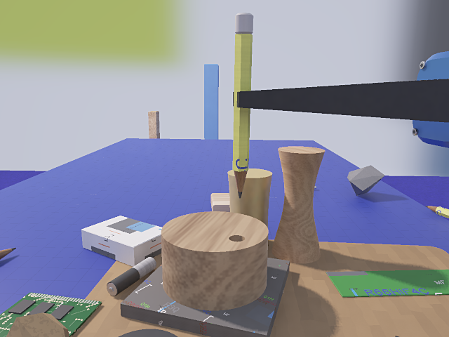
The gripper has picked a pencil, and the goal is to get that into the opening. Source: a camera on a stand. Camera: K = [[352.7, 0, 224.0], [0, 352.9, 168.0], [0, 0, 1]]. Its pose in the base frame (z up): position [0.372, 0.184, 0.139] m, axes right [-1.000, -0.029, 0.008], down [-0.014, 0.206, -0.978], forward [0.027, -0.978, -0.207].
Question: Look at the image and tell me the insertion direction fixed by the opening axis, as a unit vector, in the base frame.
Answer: [0.00, 0.00, -1.00]
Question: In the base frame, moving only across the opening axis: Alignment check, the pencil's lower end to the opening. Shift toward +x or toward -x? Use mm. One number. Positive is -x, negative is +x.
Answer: -1
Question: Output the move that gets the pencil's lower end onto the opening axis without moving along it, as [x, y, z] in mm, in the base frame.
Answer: [1.4, -6.0, 0.0]
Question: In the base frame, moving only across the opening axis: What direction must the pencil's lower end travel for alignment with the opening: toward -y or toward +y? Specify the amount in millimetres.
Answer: -y, 6 mm
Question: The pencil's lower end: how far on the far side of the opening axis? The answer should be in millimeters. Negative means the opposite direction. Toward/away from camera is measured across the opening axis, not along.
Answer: -6
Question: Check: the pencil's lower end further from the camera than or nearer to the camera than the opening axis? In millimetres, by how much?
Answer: nearer, 6 mm
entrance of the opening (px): (236, 238)
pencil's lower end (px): (239, 198)
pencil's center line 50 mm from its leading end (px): (241, 116)
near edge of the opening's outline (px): (236, 241)
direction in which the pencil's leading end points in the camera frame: [-0.01, 0.97, 0.24]
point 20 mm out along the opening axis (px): (237, 208)
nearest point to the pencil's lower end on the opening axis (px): (237, 195)
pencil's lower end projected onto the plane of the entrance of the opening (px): (239, 242)
